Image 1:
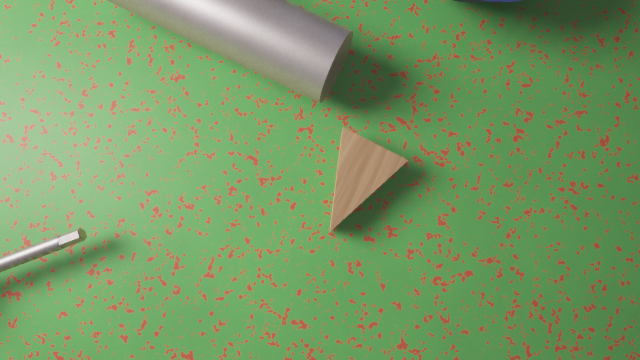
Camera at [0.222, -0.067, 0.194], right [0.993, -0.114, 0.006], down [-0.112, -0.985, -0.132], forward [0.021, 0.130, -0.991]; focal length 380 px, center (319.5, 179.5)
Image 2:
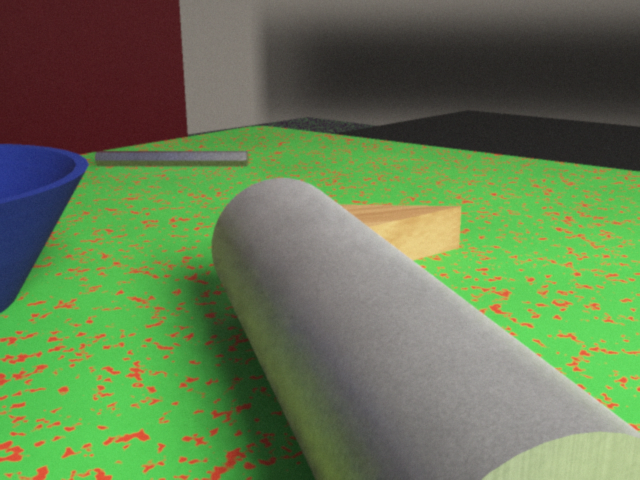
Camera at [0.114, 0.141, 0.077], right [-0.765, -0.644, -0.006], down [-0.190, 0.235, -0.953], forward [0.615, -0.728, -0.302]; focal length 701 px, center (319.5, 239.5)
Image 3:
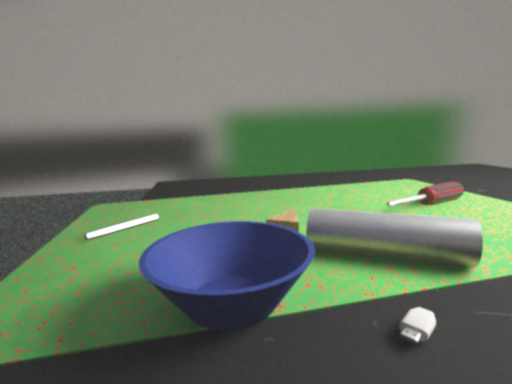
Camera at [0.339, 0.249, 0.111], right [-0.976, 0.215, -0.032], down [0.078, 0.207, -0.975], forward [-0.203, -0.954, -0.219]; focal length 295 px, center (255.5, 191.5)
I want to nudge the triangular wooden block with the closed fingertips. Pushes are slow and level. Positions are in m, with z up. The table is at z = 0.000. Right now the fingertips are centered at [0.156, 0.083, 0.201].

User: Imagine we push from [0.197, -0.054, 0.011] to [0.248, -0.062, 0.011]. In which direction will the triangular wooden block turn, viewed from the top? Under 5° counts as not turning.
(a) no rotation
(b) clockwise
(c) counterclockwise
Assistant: c
